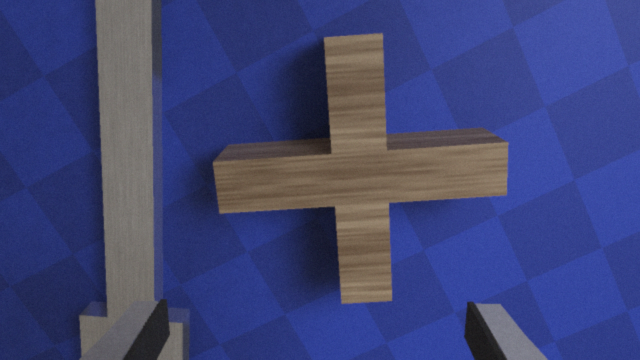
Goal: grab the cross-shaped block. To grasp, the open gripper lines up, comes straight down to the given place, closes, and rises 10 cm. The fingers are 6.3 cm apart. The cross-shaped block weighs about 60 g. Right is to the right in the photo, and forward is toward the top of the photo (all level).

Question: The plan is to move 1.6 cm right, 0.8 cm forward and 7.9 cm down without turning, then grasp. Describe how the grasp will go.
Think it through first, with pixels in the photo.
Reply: Open fingertips: (277, 180) and (454, 181)
Their height above the table: 2.5 cm
Way in: a finger hits the cross-shaped block at (460, 173).
Answer: A finger hits the cross-shaped block on the way in.
